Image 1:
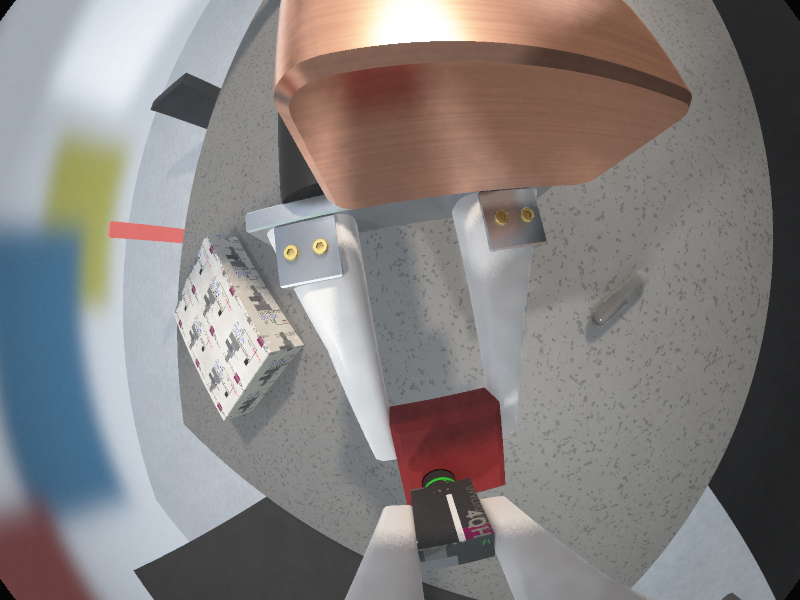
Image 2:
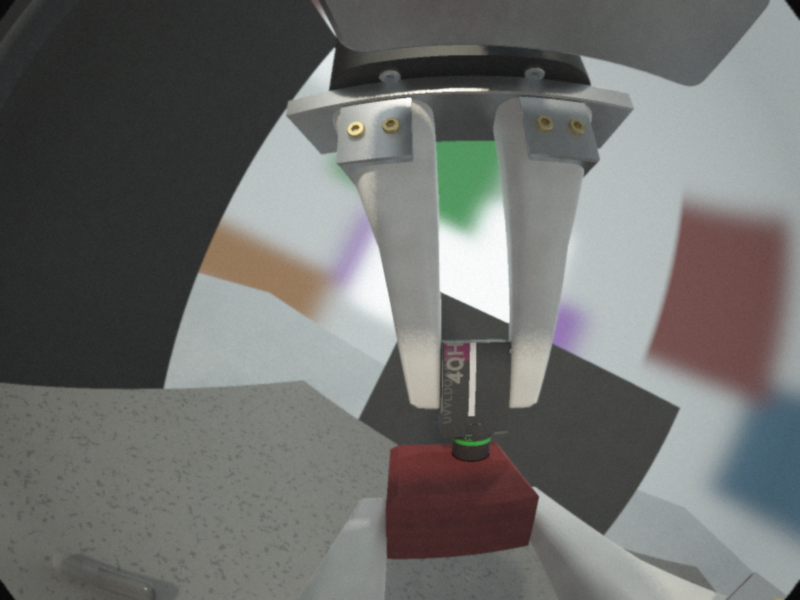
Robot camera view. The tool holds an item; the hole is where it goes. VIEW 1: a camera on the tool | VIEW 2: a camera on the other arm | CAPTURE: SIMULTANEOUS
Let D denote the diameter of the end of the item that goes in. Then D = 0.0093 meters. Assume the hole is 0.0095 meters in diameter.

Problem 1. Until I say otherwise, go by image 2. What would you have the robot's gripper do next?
It's lined up and straight, so push it straight in.
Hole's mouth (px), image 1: [438, 482]
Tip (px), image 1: [438, 482]
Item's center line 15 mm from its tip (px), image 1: [447, 516]
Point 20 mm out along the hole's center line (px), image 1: [451, 529]
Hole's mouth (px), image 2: [470, 453]
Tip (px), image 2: [470, 452]
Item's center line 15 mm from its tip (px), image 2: [473, 395]
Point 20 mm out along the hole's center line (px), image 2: [474, 375]
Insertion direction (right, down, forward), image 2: [0.00, 1.00, -0.06]
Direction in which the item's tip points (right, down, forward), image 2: [0.00, 1.00, -0.06]
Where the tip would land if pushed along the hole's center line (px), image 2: [470, 453]
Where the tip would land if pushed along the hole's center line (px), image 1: [438, 482]
